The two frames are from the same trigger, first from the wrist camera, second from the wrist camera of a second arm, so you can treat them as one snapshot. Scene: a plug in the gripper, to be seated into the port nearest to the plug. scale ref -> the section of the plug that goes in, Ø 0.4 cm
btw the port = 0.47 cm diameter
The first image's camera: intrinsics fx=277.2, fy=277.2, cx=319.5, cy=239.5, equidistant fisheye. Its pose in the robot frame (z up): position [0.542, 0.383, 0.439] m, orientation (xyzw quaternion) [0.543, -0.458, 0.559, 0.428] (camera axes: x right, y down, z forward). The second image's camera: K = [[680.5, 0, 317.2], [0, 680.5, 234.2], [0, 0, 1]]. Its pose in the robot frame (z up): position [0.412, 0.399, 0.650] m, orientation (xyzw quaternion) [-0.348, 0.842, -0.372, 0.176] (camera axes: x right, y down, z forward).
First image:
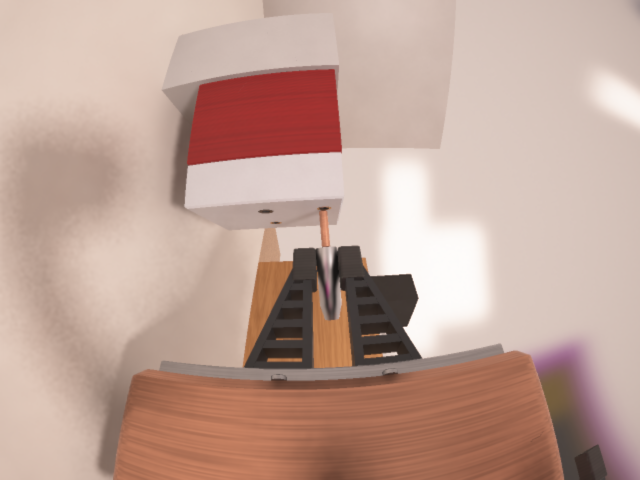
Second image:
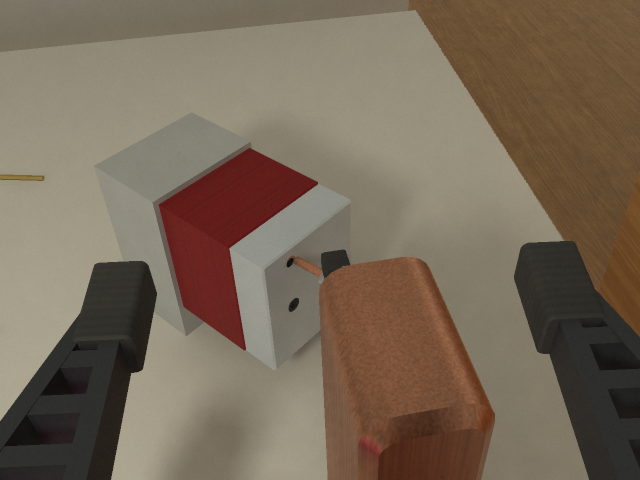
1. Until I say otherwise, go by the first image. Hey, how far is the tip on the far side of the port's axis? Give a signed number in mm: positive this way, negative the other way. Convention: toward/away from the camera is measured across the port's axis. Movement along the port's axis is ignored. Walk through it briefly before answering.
The first image: tip at [323, 210], port at [324, 208]
The second image: tip at [295, 259], port at [290, 262]
Let g be the gap along the axis, d the offset away from the first image's camera, and s the offset to the right in the first image
s ≈ -0.6 mm
In the first image it looks 1.0 mm out along the axis: 0.97 g + 0.25 d = 1.0
In the second image it looks -2.4 mm across the axis (down is positive): -0.81 d - 0.58 s = -2.4
Solving: g = 0.2 mm, d = 3.4 mm
=> 3.4
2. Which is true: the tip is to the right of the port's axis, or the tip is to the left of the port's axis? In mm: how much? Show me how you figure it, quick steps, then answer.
Tip at [323, 210], port at [324, 208]
Gap along the axis ≈ 0.2 mm
Pushed straight in, it lands at [323, 210]
Its miss has a component of 1.3 px to the left
Scale that way ≈ 2.12 px/mm
Offset = 1.3 / 2.12 = 0.6 mm
=> left, 0.6 mm
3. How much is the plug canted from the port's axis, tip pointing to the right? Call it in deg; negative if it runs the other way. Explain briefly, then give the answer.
Tip at [323, 210]
50 mm back along its center line: [331, 315]
If it were straight, that would be at [328, 316]
The difference has a component of 3.7 px to the right
At about 2.15 px/mm, that's 3.7 / 2.15 = 1.7 mm
Its back end leans asin(1.7 / 50) = 2° that way, so its tip points to the left
=> -2
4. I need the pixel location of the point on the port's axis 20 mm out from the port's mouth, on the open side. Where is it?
[326, 251]
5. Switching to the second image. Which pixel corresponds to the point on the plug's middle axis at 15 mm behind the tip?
[320, 273]
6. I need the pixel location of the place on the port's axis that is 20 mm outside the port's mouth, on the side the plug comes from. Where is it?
[323, 282]
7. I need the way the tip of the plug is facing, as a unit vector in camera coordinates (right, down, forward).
[-0.76, -0.38, 0.53]
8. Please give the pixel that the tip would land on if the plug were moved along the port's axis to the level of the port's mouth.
[295, 259]
